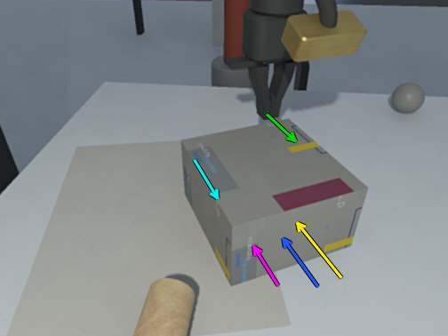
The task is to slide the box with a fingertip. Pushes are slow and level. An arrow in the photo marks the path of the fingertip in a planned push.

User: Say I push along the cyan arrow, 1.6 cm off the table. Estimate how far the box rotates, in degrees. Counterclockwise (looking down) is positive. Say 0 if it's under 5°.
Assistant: 11

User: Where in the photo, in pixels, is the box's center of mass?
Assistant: (263, 191)

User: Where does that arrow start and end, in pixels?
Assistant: From (194, 160) to (217, 197)
